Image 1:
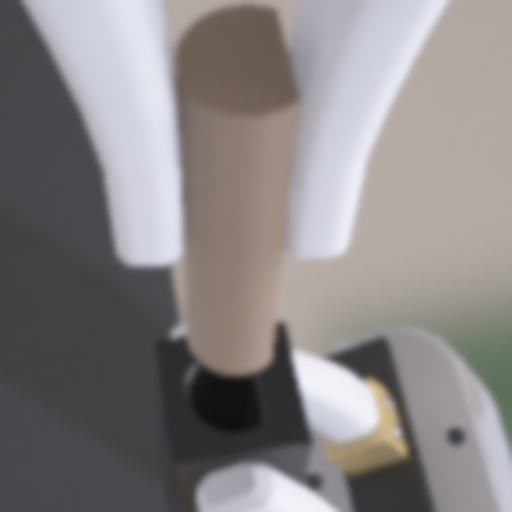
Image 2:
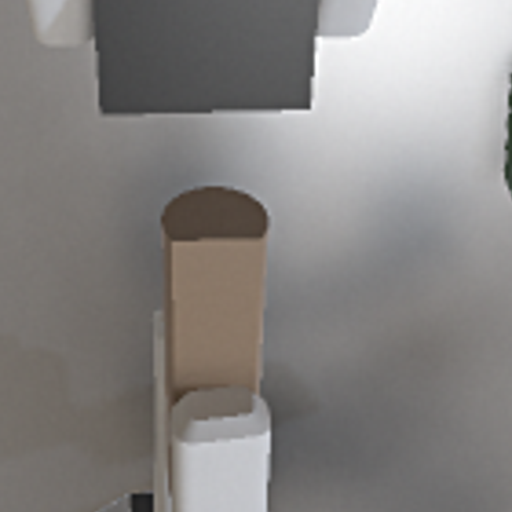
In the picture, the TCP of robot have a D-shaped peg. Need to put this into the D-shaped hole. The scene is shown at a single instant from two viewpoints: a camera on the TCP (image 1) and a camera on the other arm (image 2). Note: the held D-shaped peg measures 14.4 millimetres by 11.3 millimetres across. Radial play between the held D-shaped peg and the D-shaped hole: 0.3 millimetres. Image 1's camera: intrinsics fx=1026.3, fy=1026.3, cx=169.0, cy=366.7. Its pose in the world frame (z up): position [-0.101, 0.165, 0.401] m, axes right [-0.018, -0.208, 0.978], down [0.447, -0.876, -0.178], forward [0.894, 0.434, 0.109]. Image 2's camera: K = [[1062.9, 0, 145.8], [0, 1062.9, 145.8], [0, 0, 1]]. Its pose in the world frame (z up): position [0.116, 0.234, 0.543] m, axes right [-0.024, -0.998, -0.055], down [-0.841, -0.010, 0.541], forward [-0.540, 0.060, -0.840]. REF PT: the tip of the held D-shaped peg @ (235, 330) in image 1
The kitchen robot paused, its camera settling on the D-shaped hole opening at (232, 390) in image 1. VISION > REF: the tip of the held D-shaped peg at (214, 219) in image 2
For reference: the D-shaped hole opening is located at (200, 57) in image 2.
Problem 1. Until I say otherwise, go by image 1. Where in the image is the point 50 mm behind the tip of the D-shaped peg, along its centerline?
(245, 102)
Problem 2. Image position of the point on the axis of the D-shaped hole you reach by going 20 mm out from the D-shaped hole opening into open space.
(234, 335)
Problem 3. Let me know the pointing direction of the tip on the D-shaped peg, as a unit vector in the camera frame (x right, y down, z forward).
[0.04, 0.44, 0.90]
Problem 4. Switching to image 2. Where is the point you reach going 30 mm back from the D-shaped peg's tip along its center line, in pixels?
(212, 373)
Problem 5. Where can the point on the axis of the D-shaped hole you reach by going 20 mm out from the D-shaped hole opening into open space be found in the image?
(199, 189)
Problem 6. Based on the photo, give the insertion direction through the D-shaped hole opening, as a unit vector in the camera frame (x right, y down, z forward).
[-0.03, -0.81, -0.59]
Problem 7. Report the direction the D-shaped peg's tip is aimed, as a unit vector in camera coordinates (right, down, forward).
[-0.03, -0.81, -0.59]
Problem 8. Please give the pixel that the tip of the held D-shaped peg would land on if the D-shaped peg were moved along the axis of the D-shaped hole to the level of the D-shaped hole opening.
(217, 56)
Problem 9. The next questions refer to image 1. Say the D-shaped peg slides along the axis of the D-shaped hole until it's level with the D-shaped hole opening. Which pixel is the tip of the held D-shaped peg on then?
(232, 400)
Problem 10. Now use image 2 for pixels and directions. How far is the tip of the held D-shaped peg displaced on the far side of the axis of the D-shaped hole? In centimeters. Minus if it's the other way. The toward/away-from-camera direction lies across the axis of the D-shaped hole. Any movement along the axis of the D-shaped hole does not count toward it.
0.04
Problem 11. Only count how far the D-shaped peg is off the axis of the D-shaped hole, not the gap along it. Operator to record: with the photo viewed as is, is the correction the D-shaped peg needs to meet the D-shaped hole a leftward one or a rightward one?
Leftward
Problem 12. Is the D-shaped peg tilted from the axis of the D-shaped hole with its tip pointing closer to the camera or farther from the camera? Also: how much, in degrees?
0°
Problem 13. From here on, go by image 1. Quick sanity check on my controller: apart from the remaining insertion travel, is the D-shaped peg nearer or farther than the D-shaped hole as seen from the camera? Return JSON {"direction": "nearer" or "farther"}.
{"direction": "nearer"}
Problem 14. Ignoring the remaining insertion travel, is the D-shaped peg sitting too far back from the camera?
No.
